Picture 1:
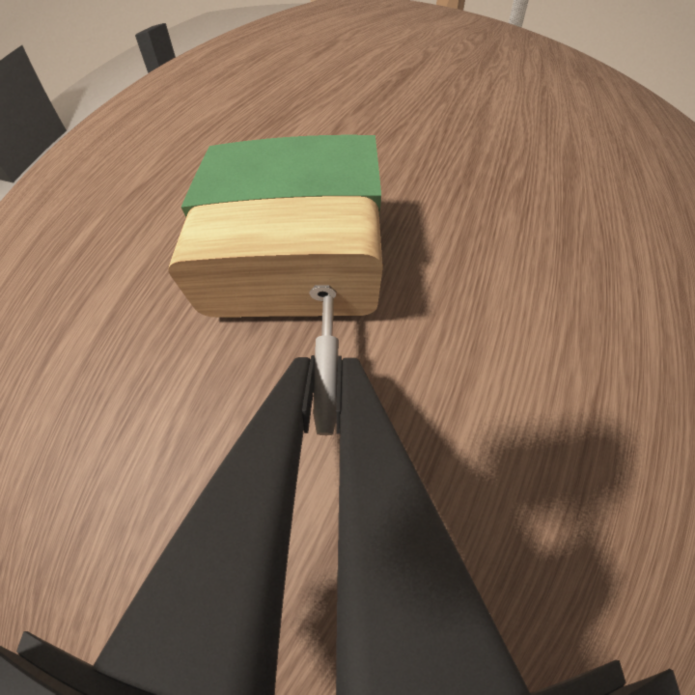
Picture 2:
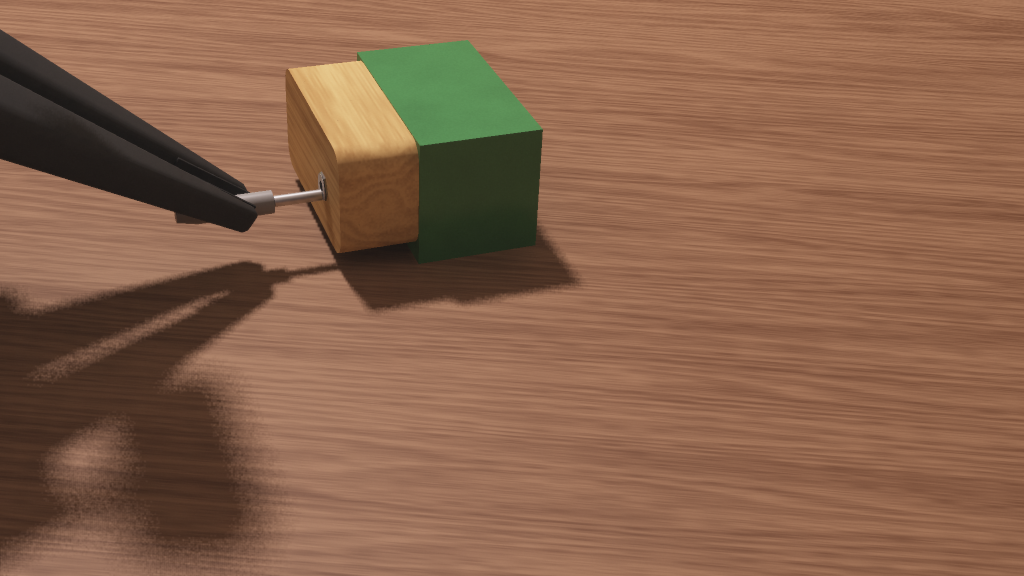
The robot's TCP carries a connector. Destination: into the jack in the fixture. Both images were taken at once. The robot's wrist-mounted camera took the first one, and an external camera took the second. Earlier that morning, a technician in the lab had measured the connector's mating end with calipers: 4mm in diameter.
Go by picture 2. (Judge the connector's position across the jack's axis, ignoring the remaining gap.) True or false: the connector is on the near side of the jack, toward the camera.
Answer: True
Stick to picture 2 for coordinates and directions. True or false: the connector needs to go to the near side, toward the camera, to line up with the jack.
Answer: False
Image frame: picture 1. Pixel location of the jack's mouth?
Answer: [322, 294]
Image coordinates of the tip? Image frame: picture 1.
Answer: [328, 297]
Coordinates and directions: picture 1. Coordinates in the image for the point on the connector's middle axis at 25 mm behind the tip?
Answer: [326, 358]
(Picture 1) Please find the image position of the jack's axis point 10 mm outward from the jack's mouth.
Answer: [321, 317]
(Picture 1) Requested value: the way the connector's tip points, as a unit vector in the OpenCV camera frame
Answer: [0.00, -0.92, 0.40]
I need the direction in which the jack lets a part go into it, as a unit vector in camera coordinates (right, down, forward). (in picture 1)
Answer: [0.00, -0.92, 0.40]
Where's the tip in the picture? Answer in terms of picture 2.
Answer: [322, 194]
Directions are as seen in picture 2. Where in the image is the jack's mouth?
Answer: [321, 186]
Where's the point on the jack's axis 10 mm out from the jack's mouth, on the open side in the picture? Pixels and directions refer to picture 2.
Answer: [293, 190]
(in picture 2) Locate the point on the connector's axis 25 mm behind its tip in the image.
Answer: [252, 204]
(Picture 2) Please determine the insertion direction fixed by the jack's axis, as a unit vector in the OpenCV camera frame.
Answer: [0.93, -0.16, 0.32]
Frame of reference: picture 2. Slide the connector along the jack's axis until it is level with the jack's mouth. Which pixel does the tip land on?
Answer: [322, 194]
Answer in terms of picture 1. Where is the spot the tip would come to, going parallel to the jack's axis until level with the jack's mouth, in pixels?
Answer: [328, 297]
